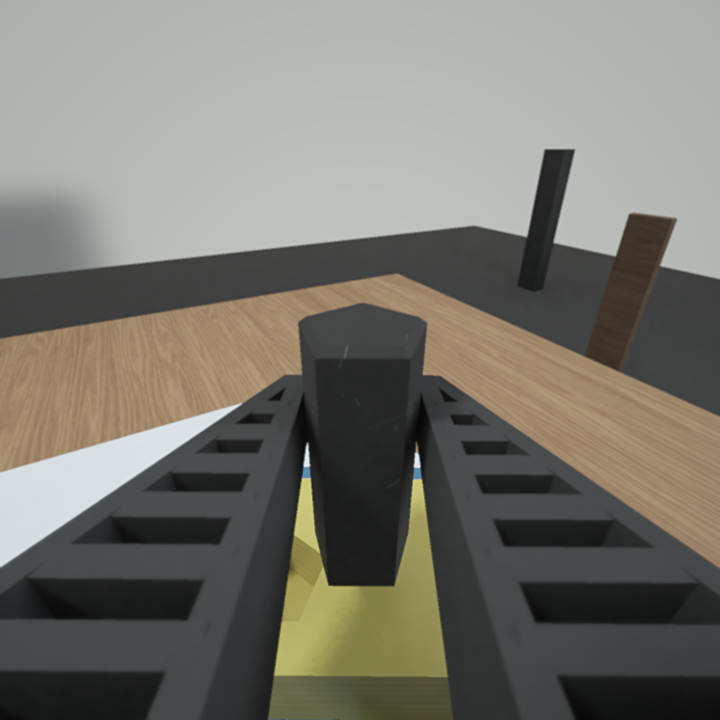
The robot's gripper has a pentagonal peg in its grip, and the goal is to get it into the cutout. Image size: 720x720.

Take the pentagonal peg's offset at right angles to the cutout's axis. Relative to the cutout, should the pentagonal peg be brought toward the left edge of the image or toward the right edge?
It should be brought toward the left edge.

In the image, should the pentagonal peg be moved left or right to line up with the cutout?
Left

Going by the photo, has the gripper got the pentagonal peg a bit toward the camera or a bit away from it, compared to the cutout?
A bit toward the camera, 4.0 mm.
